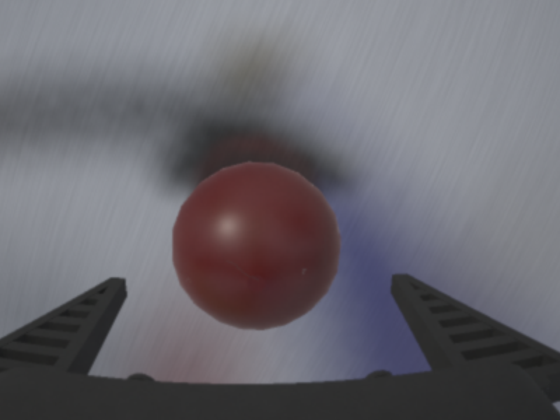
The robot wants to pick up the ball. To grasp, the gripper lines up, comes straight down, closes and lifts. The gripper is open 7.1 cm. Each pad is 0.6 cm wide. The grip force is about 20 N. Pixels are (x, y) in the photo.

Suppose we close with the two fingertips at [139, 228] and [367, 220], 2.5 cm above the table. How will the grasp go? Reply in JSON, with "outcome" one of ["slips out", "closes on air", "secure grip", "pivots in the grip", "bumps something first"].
{"outcome": "secure grip"}
